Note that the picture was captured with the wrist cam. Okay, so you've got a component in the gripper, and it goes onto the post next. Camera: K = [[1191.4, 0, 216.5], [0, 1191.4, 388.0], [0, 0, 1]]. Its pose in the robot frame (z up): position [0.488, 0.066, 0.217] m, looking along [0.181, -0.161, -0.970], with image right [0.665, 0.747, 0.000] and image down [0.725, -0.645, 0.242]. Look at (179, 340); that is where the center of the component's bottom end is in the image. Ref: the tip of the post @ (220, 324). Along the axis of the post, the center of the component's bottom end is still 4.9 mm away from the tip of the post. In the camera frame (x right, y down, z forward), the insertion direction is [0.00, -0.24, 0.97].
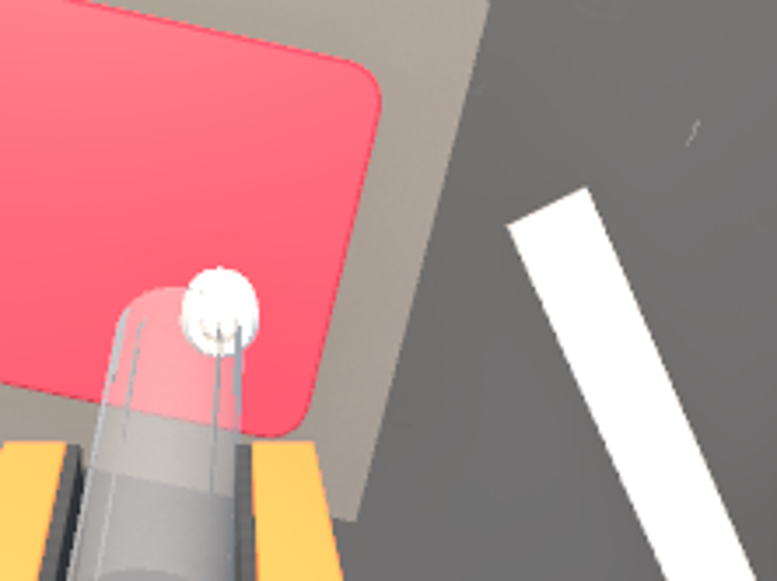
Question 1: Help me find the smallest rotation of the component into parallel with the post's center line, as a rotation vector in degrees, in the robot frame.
[-16, -15, 0]
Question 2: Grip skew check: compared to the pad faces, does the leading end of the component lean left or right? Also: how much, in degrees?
right, 2°
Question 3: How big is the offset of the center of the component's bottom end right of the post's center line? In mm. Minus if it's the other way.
-5.2
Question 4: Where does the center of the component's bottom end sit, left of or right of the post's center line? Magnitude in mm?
left, 5.2 mm
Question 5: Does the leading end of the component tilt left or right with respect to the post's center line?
right
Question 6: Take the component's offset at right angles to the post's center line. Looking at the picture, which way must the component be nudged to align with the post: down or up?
Up
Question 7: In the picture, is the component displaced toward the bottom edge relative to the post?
Yes
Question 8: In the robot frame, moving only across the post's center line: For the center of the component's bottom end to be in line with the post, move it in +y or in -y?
+y
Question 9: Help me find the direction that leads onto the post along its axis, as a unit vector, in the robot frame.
[0.00, 0.00, -1.00]
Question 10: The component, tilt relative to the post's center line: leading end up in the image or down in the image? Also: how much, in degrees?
up, 22°
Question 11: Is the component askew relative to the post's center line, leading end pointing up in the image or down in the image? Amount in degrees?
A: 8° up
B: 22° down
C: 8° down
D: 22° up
D
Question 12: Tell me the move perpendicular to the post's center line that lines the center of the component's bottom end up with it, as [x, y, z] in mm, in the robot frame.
[2.6, 4.6, 0.0]
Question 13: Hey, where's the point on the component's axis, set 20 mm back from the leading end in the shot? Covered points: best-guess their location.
(168, 436)
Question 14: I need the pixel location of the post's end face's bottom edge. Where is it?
(220, 354)
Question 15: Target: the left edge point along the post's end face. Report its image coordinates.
(188, 324)
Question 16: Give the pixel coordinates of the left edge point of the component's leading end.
(116, 338)
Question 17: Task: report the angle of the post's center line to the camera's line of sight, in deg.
11°
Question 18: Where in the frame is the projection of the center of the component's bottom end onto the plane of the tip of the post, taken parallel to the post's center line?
(180, 332)
